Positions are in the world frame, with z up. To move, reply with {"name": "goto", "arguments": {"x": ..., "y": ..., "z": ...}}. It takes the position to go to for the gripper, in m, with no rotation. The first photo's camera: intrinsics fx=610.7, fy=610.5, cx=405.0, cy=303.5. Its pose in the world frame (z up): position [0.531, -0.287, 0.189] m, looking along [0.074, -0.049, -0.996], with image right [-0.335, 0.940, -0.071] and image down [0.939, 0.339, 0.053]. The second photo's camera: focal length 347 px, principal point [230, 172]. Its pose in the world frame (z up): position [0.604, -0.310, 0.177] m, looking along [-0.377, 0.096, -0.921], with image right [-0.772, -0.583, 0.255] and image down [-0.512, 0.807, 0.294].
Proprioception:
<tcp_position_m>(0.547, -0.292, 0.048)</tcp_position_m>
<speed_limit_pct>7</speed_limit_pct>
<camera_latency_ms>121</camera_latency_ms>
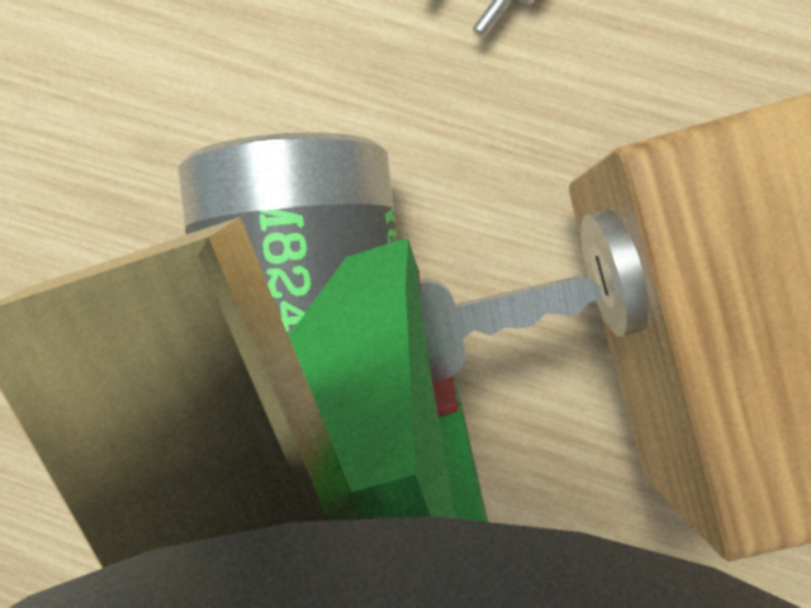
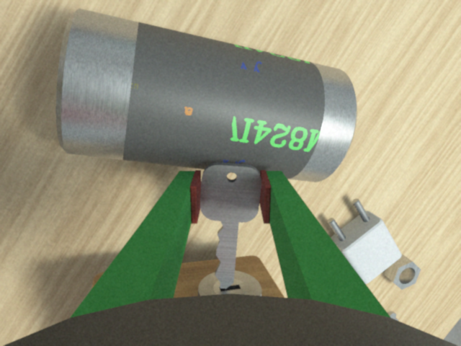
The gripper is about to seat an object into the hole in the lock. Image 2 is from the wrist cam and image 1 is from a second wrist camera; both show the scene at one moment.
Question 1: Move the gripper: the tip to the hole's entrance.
{"name": "goto", "arguments": {"x": 0.544, "y": -0.293, "z": 0.048}}
